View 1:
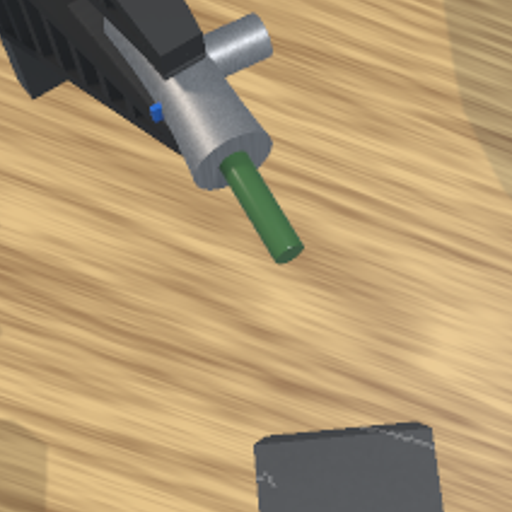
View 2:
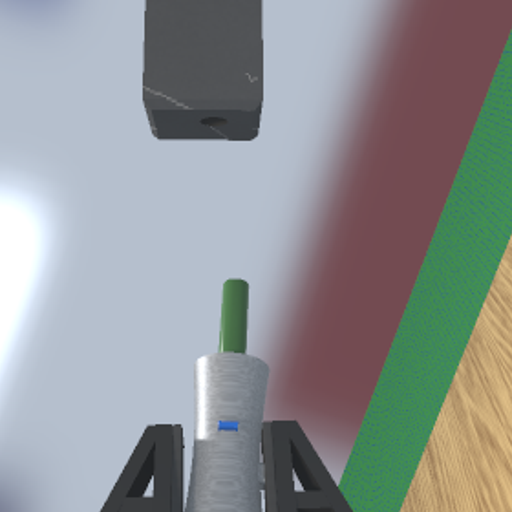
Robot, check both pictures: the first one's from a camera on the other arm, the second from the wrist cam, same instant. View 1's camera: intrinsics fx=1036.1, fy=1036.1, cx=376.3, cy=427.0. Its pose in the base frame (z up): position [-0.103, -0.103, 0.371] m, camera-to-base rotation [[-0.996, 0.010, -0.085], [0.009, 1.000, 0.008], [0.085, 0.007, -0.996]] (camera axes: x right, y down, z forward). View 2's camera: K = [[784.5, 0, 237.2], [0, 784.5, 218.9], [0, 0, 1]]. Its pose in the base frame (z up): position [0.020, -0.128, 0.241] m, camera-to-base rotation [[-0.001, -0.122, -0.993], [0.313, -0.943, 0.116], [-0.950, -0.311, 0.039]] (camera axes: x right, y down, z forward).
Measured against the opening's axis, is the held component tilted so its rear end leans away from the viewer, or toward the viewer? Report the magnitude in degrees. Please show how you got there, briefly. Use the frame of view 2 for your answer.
If it were straight, the held component would be seen about 83° from end-on
It's seen about 59° from end-on
Its rear end leans 83 - 59 = 24° toward the viewer, so its tip points away from the viewer
Answer: toward, 24 degrees
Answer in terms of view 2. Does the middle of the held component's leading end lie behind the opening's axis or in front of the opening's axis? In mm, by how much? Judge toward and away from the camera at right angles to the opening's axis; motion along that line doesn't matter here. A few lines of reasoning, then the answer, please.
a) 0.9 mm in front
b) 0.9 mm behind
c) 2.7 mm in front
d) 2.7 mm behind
View 2: tip at (236,284), opening at (214,121)
View 1: tip at (289,254), opening at (320,456)
Let g be the gap along the axis, d the offset away from view 2's camera, and s the offset to the right in view 2
s ≈ 3.7 mm
In view 2 it looks 25.3 mm out along the axis: 0.95 g + 0.32 d = 25.3
In view 1 it looks -1.0 mm across the axis (right is positive): 1.0 d - 0.04 s = -1.0
Solving: g = 26.9 mm, d = -0.9 mm
Answer: a
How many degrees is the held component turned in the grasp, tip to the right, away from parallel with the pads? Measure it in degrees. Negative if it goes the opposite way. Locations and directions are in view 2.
5
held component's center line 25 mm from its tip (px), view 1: (193,95)
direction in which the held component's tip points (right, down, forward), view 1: [0.51, 0.84, -0.18]
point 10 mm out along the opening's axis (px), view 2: (213,180)
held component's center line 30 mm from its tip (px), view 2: (225,476)
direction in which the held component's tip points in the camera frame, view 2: [0.05, -0.81, 0.59]
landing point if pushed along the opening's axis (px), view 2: (236,120)
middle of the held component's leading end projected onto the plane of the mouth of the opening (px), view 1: (312,466)
